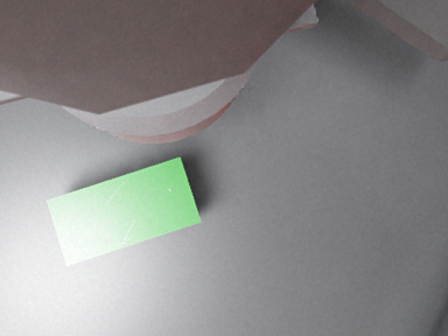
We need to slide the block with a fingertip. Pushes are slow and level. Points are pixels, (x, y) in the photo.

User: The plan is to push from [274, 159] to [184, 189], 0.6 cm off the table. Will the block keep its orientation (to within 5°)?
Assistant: Yes.

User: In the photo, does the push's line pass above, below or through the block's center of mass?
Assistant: Through it

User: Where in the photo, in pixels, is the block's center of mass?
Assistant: [127, 208]

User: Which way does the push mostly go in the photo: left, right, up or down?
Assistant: left
